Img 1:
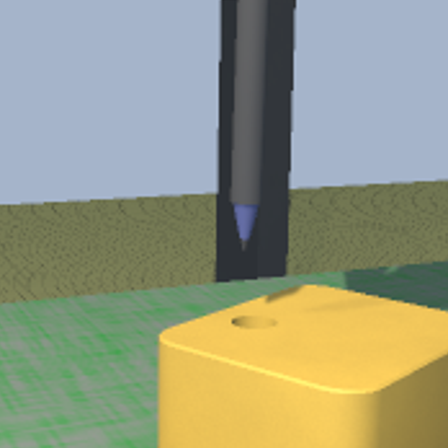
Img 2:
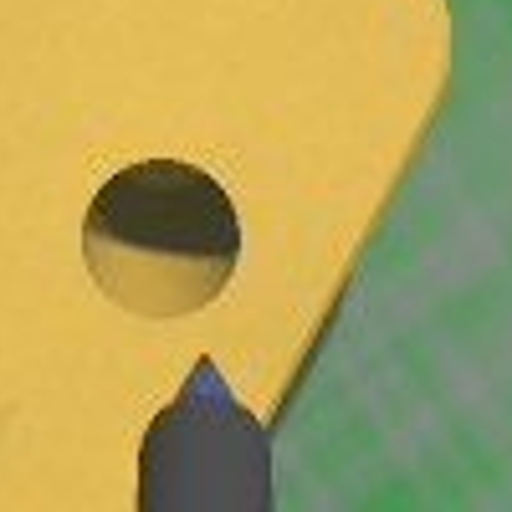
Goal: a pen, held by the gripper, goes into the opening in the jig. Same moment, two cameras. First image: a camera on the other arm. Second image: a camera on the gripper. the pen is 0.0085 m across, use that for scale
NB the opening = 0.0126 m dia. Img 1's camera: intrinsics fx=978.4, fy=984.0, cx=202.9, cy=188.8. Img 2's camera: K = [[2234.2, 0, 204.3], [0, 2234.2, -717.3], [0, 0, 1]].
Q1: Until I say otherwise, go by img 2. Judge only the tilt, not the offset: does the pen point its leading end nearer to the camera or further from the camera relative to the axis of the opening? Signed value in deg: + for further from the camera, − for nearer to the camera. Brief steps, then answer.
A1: If it were straight, the pen would be seen about 24° from end-on
It's seen about 26° from end-on
Its rear end leans 26 - 24 = 2° further from the camera, so its leading end points nearer to the camera
So: -2

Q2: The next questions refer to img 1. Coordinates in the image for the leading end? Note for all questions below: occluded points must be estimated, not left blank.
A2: [244, 250]

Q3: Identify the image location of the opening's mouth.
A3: [254, 322]

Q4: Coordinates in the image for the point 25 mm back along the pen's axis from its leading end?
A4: [247, 159]

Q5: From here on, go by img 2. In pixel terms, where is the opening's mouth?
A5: [160, 239]

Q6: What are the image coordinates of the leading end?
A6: [204, 359]

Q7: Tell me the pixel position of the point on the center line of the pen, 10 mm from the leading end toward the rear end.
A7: [204, 432]

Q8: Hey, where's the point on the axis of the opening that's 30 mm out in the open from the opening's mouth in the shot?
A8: [155, 419]

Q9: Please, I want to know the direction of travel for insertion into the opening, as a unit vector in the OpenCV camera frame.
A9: [-0.01, 0.03, 1.00]

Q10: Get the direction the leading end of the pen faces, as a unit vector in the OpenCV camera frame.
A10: [0.00, 0.00, 1.00]

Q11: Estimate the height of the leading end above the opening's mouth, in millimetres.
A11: 20.0

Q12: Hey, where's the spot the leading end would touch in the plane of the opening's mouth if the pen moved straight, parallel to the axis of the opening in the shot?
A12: [202, 246]

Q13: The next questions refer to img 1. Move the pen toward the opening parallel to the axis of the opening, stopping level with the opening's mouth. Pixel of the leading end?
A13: [242, 320]

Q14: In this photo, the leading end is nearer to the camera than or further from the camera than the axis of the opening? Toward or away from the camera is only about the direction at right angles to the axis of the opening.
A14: further

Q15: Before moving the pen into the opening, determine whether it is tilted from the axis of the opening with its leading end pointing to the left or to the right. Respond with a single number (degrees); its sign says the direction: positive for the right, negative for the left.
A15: -1
